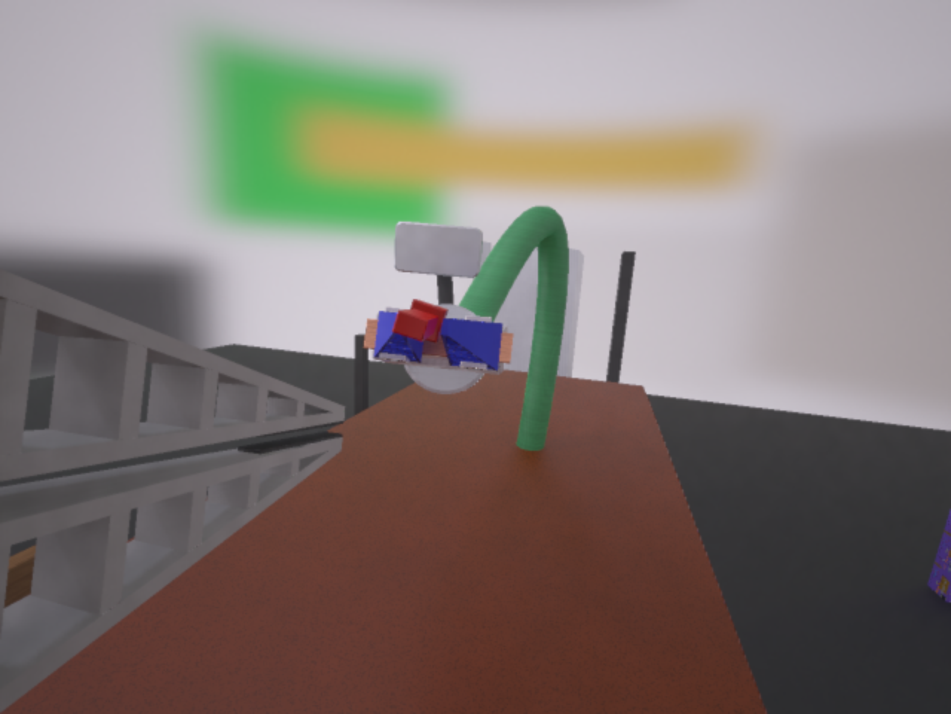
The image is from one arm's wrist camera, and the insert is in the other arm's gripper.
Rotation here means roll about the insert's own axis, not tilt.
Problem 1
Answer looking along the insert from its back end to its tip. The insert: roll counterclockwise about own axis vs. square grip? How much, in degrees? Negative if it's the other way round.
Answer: 12

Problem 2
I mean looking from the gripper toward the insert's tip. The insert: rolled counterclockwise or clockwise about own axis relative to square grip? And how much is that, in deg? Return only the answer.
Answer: counterclockwise, 12°
